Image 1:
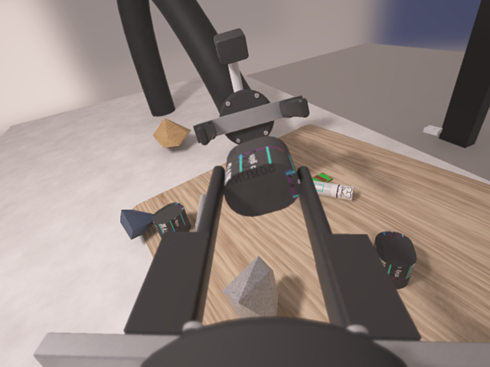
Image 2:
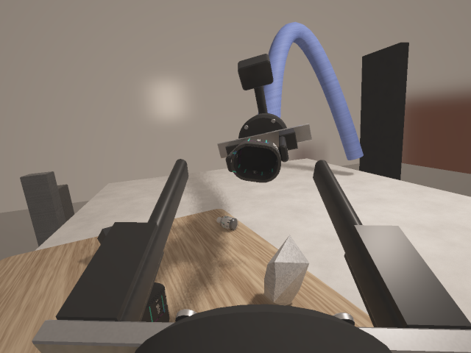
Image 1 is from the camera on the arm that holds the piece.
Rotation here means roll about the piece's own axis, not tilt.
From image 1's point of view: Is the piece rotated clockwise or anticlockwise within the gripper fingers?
anticlockwise
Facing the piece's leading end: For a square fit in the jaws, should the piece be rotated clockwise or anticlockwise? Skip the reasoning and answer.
anticlockwise
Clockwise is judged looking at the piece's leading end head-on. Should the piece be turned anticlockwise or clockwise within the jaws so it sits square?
anticlockwise
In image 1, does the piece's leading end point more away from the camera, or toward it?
away
